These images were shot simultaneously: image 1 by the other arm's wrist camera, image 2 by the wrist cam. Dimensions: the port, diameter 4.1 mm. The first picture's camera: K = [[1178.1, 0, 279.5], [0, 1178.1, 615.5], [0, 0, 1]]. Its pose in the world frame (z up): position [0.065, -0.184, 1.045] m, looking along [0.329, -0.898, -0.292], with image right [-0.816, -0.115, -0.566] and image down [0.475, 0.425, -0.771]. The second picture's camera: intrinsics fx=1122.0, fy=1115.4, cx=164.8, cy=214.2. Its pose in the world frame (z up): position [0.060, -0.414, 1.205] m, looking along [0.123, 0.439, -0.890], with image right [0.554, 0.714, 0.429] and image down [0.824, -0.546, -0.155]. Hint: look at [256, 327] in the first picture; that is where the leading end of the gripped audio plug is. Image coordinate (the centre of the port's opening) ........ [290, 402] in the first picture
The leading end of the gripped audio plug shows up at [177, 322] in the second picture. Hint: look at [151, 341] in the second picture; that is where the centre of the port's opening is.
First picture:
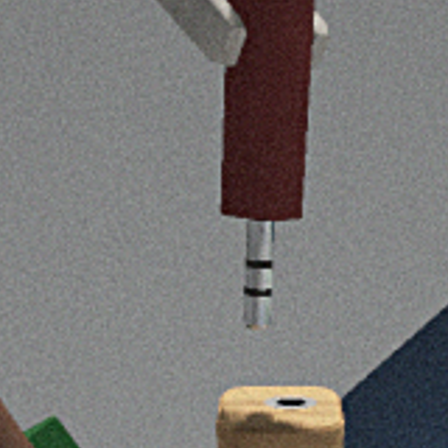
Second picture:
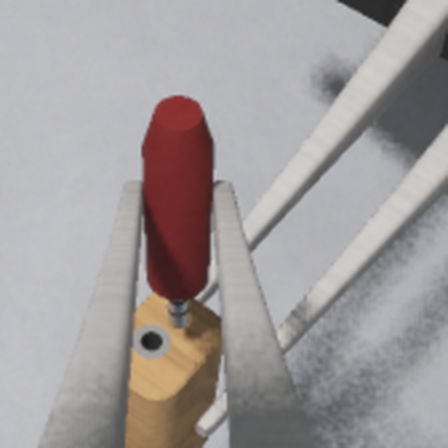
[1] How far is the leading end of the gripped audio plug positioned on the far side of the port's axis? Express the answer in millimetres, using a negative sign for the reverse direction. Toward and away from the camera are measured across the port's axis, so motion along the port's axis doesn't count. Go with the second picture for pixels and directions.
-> -1.8
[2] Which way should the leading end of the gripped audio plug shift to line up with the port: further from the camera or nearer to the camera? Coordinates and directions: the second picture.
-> further
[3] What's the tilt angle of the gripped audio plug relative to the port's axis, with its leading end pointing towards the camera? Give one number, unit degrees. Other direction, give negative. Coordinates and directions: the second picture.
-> 2
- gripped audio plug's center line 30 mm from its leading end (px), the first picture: [267, 75]
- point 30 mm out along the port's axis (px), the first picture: [291, 165]
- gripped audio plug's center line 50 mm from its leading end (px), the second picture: [178, 122]
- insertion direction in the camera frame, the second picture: [-0.04, 0.60, 0.80]
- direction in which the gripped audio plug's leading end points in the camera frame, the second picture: [0.01, 0.62, 0.78]
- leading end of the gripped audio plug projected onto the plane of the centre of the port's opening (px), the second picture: [175, 351]
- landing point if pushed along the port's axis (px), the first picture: [256, 404]
